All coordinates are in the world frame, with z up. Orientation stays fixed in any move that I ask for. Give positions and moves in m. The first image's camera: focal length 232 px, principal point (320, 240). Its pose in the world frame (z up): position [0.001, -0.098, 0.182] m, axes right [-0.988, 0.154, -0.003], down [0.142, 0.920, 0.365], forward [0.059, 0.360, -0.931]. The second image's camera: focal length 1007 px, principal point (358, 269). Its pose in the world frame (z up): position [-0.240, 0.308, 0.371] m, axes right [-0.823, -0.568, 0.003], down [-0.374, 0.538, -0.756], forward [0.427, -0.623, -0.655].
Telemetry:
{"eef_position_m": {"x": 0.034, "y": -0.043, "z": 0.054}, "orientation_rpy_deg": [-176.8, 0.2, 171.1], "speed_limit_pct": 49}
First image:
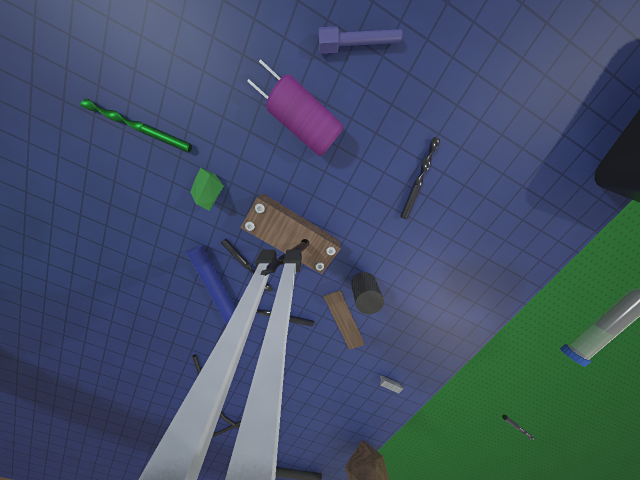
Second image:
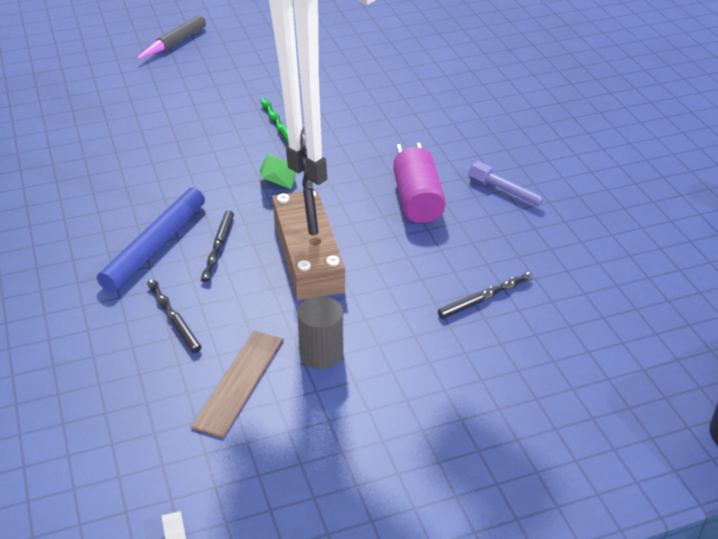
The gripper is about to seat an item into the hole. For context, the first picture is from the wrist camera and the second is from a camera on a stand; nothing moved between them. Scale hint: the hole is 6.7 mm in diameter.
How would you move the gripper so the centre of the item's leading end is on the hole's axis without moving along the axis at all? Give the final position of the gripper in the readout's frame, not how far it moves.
{"x": 0.033, "y": -0.043, "z": 0.054}

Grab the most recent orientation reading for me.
[-176.8, 0.2, 171.1]
